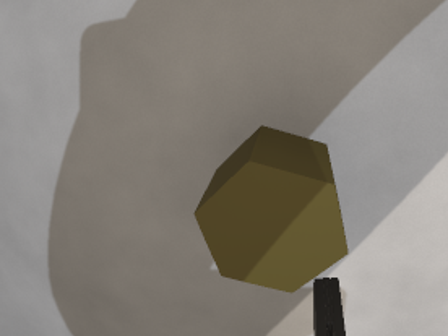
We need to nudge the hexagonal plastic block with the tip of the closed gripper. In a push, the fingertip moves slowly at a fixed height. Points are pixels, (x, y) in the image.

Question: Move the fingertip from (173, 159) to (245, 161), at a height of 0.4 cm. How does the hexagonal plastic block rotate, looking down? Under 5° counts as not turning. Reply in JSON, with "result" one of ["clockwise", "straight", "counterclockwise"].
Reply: {"result": "clockwise"}
